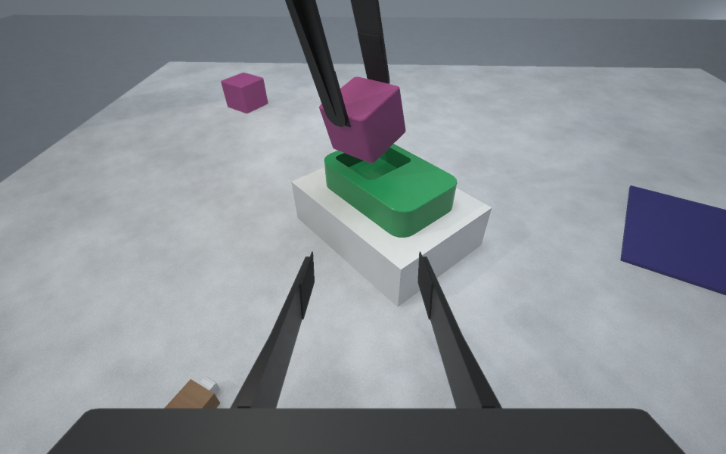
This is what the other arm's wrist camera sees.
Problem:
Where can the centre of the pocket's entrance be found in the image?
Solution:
[373, 158]

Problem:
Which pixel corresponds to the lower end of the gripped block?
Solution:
[369, 139]

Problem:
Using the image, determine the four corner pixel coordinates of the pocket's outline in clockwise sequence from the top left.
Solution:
[333, 157], [375, 139], [413, 160], [370, 181]

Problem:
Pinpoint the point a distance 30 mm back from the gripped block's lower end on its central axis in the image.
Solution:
[359, 100]

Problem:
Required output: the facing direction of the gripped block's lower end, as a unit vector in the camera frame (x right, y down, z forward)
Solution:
[0.20, 0.61, 0.77]

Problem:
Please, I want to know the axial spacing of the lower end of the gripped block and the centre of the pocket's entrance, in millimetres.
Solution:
16 mm

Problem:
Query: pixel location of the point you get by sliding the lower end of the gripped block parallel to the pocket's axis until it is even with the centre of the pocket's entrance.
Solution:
[369, 160]

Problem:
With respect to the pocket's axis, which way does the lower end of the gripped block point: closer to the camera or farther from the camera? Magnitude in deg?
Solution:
farther, 9°

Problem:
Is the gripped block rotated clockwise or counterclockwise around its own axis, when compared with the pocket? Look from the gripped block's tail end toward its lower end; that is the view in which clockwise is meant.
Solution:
counterclockwise

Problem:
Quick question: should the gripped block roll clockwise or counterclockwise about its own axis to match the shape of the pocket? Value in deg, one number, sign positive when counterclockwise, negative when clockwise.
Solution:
-9

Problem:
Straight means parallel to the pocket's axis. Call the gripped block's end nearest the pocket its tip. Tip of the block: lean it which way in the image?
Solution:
Left

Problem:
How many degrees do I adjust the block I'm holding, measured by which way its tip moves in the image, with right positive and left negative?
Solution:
-11°

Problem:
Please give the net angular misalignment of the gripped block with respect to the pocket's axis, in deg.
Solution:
14°
